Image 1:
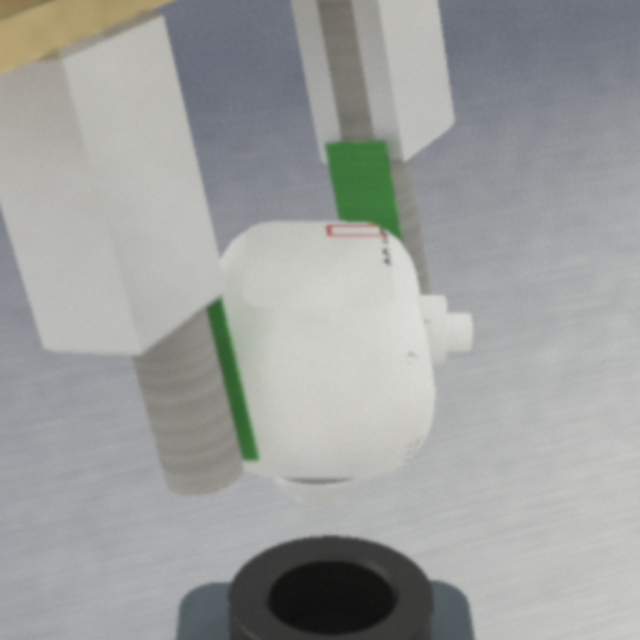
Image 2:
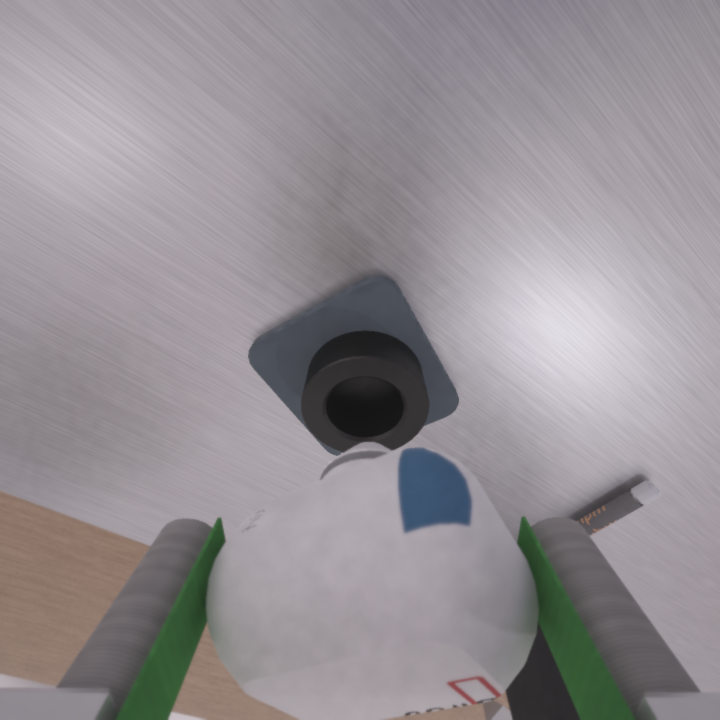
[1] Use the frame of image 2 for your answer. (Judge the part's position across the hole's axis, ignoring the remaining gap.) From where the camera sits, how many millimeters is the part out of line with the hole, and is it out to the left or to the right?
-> 1 mm, to the right
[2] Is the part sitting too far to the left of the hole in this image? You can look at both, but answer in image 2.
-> No
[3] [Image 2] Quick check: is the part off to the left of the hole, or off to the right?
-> It's off to the right.
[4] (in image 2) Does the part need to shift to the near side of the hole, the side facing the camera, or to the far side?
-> far
